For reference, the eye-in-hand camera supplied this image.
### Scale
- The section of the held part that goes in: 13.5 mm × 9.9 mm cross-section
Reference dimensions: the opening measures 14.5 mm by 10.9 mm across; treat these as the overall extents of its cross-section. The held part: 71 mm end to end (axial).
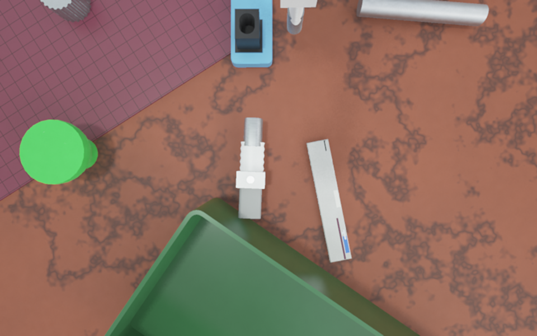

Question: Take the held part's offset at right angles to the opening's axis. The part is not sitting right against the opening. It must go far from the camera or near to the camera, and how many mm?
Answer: Far from the camera, by 2.8 mm.
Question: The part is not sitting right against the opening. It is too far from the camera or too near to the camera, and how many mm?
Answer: Too near to the camera, by 2.8 mm.
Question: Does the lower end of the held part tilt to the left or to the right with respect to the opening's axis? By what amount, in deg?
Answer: Right, 2°
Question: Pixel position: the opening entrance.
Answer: (246, 23)
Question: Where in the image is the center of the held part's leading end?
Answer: (294, 24)
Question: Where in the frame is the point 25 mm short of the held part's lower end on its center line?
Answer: (296, 3)
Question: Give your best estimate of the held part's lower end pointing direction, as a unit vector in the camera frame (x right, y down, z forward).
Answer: [0.04, 0.00, 1.00]
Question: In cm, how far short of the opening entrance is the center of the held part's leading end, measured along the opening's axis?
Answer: 0.50 cm
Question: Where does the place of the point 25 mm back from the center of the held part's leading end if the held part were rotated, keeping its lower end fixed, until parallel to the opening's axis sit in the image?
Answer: (298, 3)
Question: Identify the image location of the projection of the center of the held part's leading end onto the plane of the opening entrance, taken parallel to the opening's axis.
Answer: (293, 28)
